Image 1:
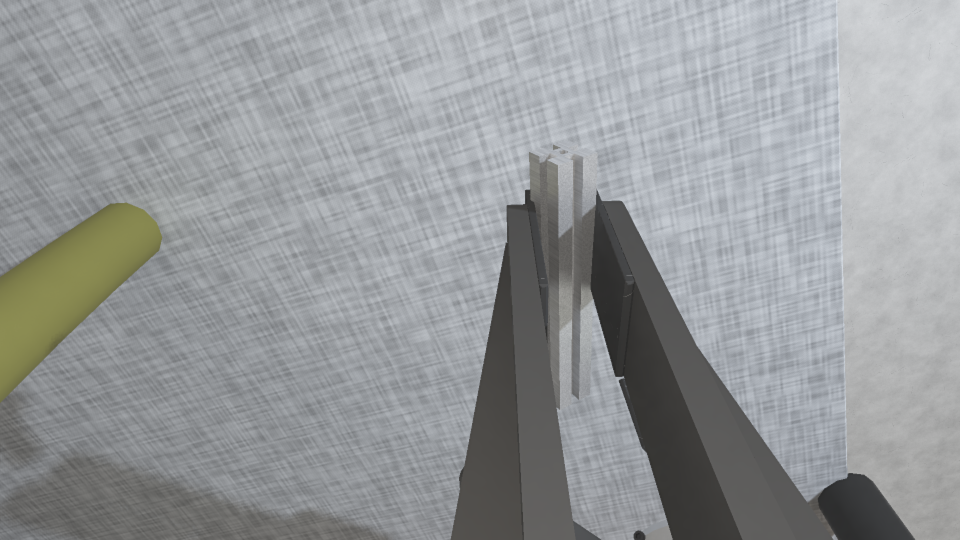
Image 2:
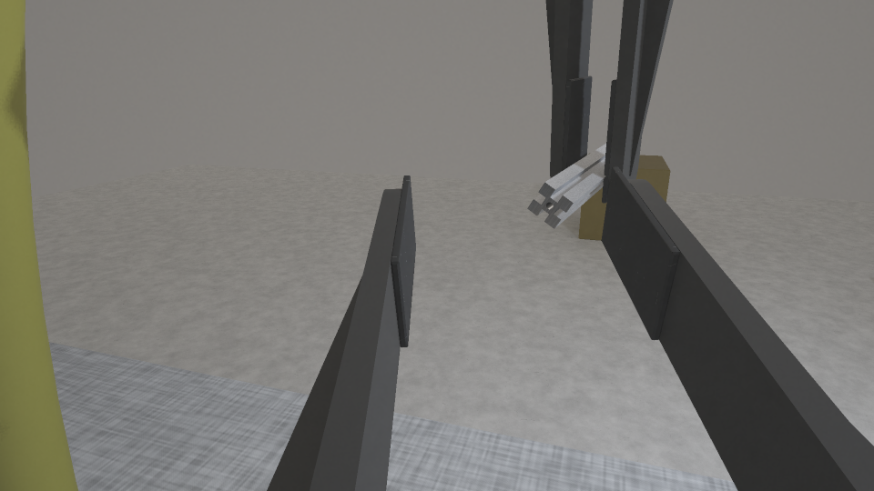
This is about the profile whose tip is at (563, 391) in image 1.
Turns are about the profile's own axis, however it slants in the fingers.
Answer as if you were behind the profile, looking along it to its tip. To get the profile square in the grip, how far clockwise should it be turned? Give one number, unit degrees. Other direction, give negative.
31.2
